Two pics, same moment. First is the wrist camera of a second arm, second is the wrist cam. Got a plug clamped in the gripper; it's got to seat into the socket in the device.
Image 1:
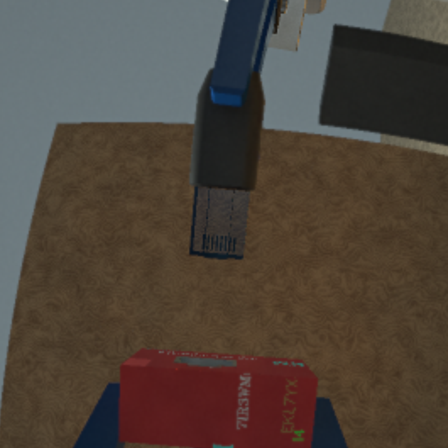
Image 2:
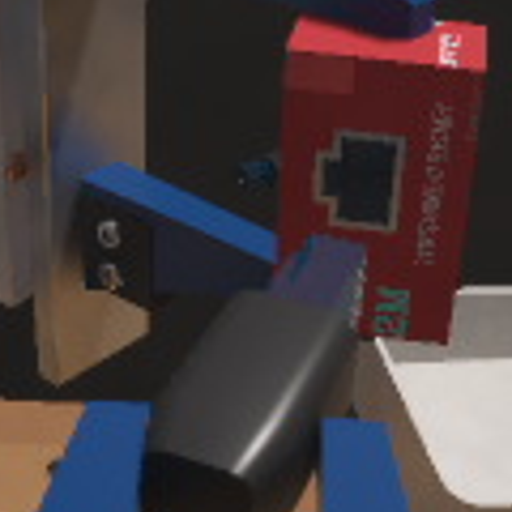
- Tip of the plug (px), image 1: (217, 255)
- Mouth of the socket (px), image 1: (205, 361)
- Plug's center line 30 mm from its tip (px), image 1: (230, 119)
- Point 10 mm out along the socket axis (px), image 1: (208, 317)
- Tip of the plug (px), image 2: (335, 281)
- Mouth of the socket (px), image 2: (365, 182)
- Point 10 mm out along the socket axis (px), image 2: (358, 218)
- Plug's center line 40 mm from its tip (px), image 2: (196, 503)
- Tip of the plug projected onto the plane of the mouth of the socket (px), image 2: (356, 186)
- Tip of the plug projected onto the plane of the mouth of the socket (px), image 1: (209, 362)
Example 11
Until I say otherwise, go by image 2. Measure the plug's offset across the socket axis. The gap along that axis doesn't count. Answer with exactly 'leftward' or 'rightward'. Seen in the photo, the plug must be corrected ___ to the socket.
rightward
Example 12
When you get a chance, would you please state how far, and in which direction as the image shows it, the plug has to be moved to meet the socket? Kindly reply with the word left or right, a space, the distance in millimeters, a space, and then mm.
right 1.1 mm
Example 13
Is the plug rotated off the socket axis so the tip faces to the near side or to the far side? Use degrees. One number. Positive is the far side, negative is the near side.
-2
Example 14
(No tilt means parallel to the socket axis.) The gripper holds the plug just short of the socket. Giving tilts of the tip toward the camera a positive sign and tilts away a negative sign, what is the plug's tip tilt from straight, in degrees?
+2°
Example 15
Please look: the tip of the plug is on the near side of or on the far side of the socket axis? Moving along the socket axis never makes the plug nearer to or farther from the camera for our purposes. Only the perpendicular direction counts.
Far side
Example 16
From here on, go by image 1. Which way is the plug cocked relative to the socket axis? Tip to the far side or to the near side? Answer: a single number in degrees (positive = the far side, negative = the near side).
+12
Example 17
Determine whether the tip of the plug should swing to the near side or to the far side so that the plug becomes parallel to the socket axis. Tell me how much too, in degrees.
Near side, 12 degrees
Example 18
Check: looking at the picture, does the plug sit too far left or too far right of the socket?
Too far right
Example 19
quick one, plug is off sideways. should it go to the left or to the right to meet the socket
to the left
